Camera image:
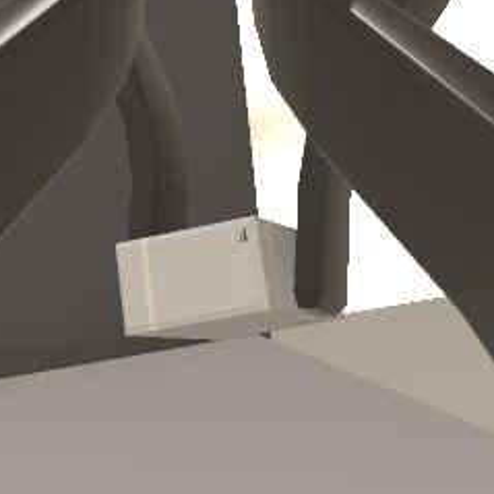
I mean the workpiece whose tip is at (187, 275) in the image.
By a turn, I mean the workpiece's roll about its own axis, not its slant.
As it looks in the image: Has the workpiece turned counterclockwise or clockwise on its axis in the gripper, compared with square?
Counterclockwise
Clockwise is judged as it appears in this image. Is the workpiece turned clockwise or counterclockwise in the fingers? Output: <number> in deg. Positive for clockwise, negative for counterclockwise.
-11
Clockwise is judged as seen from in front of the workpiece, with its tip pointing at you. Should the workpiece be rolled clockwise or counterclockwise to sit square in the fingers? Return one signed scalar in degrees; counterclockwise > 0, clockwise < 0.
-11
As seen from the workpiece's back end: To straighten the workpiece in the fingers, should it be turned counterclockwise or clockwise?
Counterclockwise
